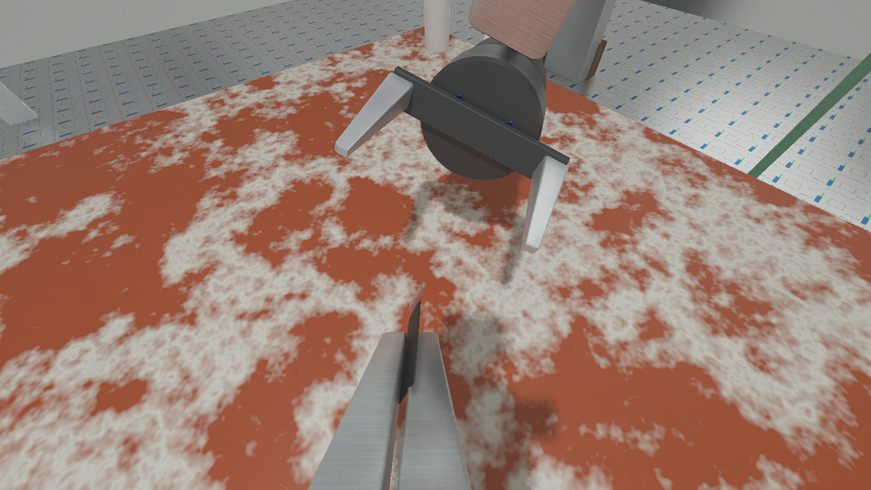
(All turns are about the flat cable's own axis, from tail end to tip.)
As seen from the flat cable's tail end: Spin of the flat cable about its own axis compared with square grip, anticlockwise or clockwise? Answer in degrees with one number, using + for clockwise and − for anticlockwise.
27
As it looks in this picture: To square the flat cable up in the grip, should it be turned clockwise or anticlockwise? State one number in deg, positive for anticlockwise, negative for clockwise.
27
